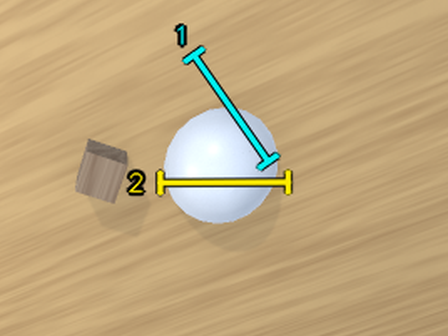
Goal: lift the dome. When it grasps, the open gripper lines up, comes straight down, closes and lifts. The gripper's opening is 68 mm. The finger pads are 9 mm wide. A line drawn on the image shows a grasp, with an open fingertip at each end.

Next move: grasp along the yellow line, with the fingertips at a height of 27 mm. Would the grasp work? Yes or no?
No
